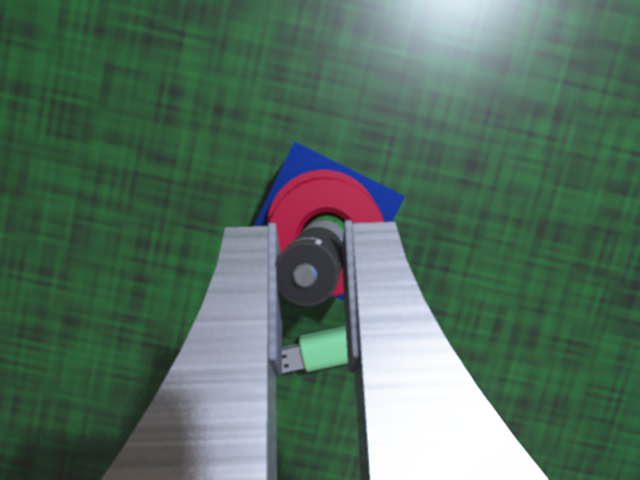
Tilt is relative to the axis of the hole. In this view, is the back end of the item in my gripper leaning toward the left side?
Yes
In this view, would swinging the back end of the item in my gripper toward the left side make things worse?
Yes
